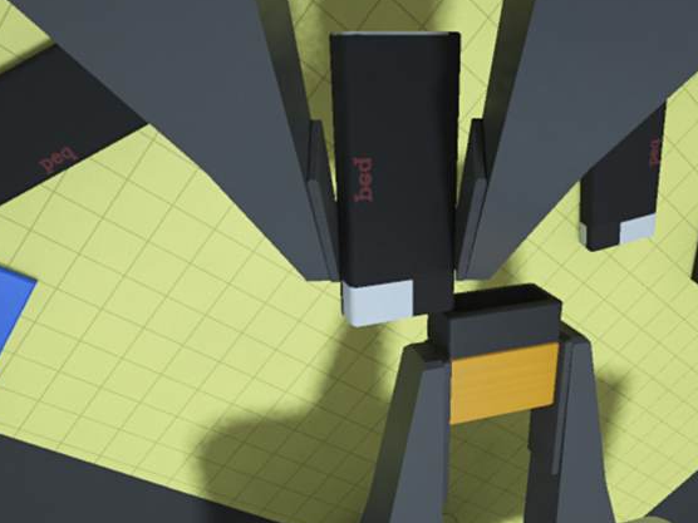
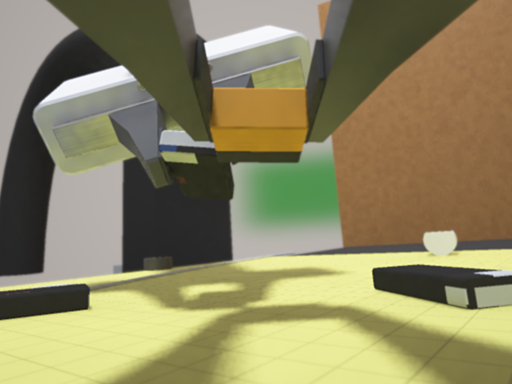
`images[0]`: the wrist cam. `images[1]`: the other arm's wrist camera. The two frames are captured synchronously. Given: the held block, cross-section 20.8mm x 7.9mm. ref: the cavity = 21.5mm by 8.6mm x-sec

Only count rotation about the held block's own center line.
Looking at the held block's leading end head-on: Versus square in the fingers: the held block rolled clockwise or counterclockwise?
Clockwise

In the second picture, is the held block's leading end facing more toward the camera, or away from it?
Toward
